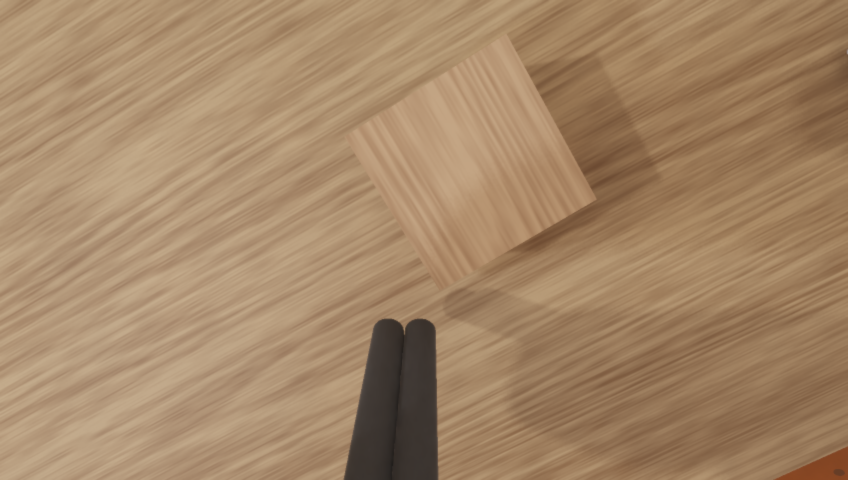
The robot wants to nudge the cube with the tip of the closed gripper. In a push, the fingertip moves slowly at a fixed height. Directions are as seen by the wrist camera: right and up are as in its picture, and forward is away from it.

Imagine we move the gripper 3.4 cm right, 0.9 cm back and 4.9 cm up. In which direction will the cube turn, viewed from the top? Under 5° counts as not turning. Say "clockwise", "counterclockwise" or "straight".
counterclockwise

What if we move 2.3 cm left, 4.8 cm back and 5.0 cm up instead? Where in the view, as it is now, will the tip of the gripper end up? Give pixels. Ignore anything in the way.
[313, 187]

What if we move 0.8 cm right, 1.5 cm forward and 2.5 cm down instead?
[426, 383]

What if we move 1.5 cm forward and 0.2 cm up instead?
[406, 319]

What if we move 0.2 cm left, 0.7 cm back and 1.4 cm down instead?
[399, 372]

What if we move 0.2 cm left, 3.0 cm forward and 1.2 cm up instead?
[402, 291]

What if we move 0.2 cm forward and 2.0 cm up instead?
[404, 278]

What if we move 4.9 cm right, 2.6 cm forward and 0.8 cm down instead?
[516, 336]
